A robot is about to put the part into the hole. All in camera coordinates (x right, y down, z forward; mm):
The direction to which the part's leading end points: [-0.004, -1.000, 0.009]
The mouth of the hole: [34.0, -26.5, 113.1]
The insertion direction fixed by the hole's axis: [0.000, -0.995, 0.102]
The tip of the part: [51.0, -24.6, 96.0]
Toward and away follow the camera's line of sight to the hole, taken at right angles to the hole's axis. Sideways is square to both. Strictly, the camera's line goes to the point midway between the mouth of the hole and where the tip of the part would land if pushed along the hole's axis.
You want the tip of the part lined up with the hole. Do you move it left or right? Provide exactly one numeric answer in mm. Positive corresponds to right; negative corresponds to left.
-22.2
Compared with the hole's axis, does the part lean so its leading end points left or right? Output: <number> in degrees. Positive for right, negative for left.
1.8
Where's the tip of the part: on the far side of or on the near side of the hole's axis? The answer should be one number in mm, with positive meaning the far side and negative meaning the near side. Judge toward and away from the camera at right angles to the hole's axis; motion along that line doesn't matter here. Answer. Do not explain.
-8.9
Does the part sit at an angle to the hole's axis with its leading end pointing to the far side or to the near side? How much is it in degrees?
near side, 5.0°
